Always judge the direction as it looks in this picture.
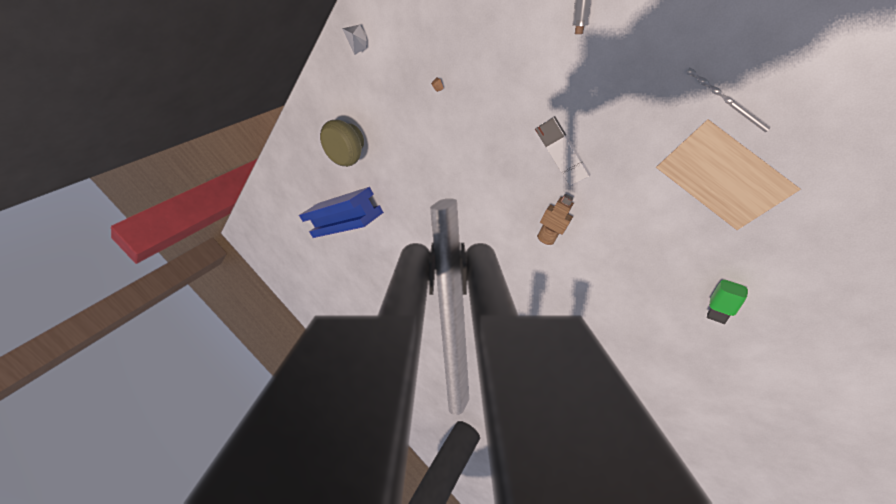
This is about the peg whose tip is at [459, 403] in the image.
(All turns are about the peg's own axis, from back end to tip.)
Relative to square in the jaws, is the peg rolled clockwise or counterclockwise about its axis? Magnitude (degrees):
clockwise, 23 degrees
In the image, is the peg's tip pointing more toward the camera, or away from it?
away
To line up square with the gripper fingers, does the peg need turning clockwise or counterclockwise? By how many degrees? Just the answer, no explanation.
counterclockwise, 23 degrees
